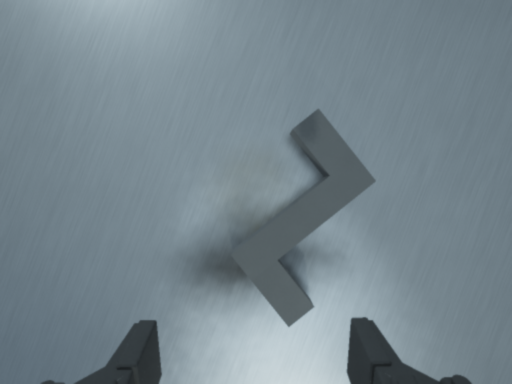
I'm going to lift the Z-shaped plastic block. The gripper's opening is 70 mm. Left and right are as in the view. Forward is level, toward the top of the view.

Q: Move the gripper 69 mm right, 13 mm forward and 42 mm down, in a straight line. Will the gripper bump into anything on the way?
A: No

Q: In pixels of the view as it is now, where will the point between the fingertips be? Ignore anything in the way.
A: [393, 281]

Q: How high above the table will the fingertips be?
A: 30 mm

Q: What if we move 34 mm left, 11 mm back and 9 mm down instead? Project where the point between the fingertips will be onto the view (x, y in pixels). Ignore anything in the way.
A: [168, 366]

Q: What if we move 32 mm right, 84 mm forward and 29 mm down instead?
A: [322, 133]
